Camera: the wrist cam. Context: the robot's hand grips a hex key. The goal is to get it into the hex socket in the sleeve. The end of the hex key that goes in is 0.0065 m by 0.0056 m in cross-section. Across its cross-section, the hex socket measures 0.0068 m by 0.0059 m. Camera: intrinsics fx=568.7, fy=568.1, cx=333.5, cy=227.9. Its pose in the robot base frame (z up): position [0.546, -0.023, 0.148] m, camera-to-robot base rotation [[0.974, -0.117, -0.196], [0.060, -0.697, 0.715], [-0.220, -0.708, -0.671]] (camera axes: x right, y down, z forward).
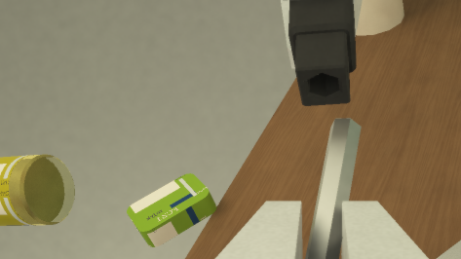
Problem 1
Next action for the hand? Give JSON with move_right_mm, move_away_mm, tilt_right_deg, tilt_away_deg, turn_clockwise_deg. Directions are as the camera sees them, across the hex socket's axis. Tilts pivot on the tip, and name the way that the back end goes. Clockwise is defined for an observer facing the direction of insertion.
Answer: {"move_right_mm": -4.3, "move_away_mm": -9.3, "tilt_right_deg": 10, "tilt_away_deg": -3, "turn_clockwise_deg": -21}
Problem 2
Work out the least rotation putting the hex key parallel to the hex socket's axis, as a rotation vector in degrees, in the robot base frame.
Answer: [0, -3, 10]
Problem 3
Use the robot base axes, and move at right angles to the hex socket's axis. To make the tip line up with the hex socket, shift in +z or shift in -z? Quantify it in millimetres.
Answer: +z, 9.5 mm
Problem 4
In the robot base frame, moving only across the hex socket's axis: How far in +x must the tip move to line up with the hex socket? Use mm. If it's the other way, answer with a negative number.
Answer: -2.2
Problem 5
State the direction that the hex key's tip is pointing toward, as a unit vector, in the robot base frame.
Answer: [0.18, 0.93, 0.32]
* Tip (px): (346, 125)
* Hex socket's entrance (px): (323, 87)
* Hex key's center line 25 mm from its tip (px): (326, 234)
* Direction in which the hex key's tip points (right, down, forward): [0.16, -0.89, 0.42]
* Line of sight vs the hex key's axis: 55 degrees
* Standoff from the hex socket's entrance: 1.8 mm
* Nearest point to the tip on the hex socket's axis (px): (323, 95)
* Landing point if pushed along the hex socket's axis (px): (345, 118)
